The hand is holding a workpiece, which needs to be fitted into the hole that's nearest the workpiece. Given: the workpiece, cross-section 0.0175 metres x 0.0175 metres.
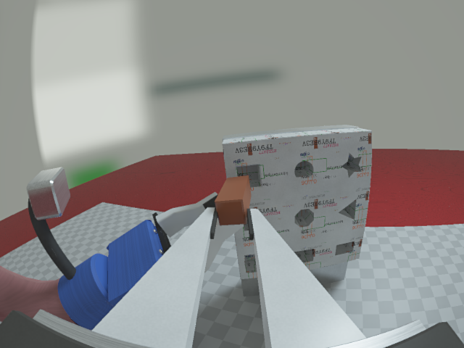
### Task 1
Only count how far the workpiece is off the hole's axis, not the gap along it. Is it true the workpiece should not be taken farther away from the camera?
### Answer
Yes
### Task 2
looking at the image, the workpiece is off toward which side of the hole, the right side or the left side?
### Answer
the left side
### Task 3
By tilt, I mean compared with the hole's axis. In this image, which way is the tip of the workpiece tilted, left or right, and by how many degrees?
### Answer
Right, 8 degrees
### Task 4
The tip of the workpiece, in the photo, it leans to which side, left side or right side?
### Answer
right
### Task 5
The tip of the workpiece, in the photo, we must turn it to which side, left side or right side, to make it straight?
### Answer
left
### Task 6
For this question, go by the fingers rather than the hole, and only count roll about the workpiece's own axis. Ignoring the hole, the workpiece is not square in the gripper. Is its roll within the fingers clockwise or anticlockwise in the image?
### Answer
Anticlockwise
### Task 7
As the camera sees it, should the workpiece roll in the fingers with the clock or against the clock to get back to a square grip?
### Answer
with the clock
